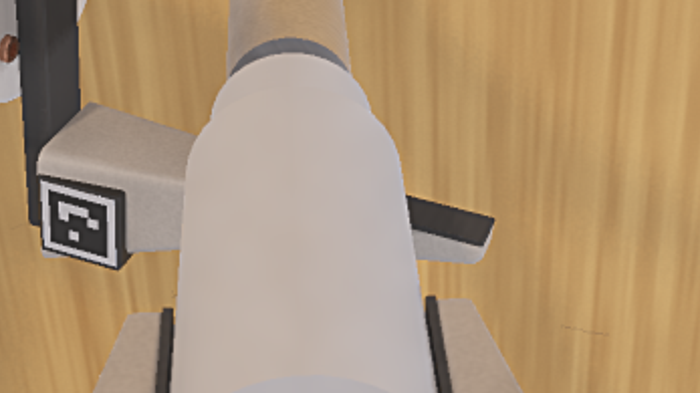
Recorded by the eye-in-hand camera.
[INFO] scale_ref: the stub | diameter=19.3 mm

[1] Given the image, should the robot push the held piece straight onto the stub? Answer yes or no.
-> Yes. It's lined up and straight, so push it straight on.
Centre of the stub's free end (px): [289, 94]
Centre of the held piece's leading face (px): [291, 124]
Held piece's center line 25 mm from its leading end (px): [295, 219]
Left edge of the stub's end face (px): [226, 97]
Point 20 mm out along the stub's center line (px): [293, 164]
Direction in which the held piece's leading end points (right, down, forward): [-0.03, -0.57, 0.82]
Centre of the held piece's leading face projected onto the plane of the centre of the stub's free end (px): [289, 94]
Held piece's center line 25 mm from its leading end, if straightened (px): [295, 219]
